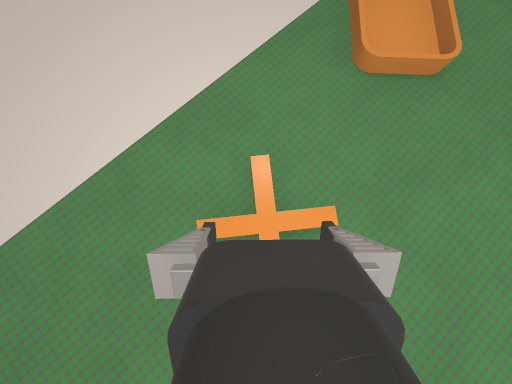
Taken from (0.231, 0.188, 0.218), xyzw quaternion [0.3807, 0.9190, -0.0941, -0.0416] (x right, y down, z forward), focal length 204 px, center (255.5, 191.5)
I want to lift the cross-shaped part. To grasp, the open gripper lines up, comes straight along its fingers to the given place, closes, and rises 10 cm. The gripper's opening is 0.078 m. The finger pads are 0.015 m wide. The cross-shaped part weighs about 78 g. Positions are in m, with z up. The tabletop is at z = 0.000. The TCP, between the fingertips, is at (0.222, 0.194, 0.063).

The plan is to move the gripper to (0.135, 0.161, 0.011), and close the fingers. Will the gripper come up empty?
Yes.
